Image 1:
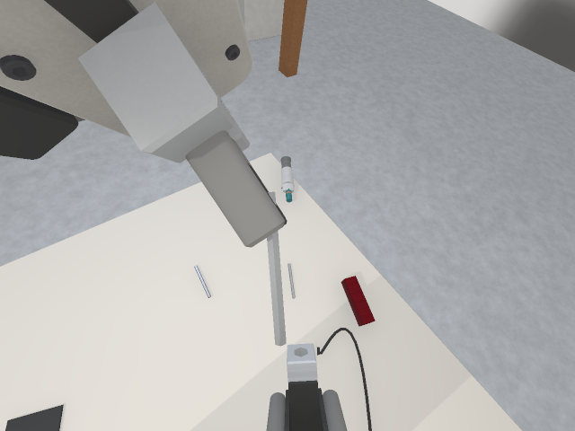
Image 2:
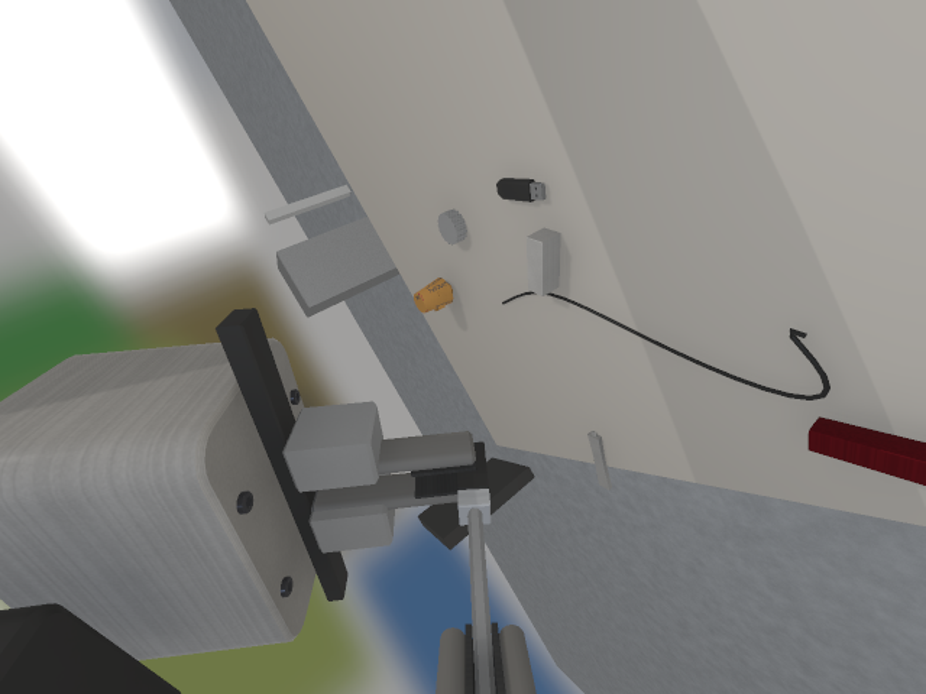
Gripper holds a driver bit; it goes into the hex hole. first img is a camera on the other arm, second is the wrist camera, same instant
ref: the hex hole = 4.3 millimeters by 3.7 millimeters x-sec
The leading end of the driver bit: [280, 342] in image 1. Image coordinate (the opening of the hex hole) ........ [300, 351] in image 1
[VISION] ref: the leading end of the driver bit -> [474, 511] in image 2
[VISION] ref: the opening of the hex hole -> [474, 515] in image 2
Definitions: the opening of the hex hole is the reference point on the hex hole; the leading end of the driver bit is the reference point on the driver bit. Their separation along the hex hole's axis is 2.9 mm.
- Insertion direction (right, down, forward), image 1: [0.07, 0.99, 0.07]
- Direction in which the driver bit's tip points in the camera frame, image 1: [0.07, 0.99, 0.07]
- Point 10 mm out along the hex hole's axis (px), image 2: [476, 551]
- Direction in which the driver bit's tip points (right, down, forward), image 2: [-0.02, -0.50, 0.87]
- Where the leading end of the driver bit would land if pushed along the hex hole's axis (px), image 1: [281, 352]
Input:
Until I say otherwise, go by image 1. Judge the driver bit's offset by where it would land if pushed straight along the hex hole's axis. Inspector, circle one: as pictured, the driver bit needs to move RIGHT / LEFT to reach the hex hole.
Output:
Right
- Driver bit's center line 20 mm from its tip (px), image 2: [479, 595]
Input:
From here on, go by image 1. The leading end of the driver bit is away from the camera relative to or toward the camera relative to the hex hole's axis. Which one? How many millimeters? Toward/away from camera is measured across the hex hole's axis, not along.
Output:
0.3 mm away
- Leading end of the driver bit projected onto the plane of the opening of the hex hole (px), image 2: [474, 502]
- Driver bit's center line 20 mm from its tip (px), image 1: [275, 272]
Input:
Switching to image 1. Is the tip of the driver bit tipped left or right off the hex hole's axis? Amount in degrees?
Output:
0 degrees
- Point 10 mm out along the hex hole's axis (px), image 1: [298, 317]
